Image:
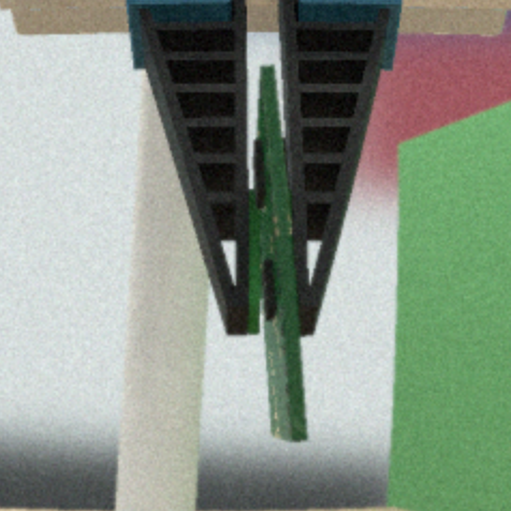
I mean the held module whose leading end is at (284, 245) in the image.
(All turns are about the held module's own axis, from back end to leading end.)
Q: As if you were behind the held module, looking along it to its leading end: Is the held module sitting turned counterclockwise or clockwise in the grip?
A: Clockwise
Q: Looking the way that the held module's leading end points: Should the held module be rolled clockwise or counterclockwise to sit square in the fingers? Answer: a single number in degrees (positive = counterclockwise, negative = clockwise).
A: 5
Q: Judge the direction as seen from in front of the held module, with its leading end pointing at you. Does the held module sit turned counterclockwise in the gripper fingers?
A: Yes
